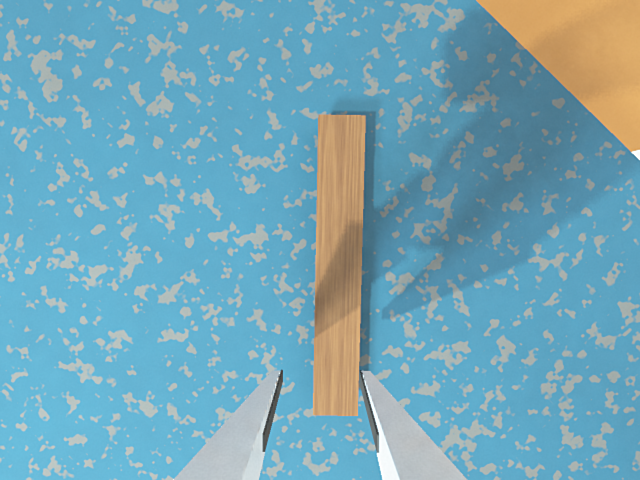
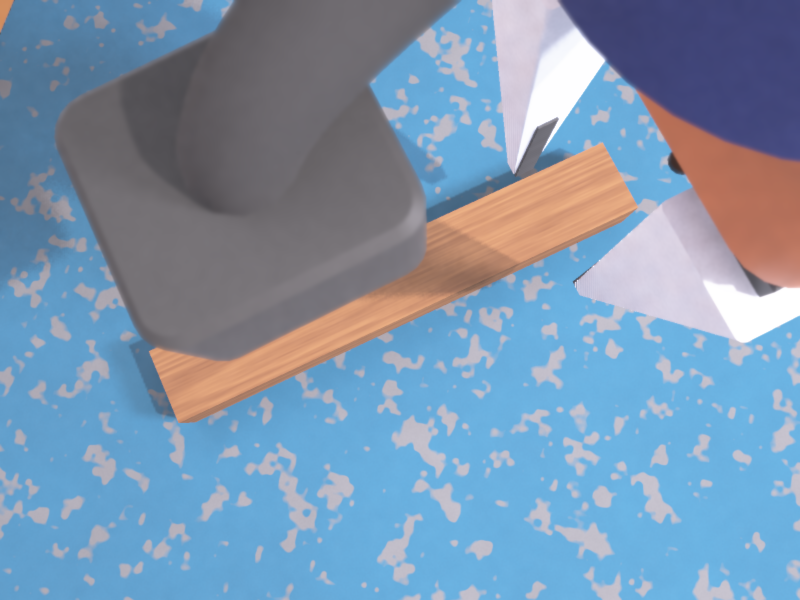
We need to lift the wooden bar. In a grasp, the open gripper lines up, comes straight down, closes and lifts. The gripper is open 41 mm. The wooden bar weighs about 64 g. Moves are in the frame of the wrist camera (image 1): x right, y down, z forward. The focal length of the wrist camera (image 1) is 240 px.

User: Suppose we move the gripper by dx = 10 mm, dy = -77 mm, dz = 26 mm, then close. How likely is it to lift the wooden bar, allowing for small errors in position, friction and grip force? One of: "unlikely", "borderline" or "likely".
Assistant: likely
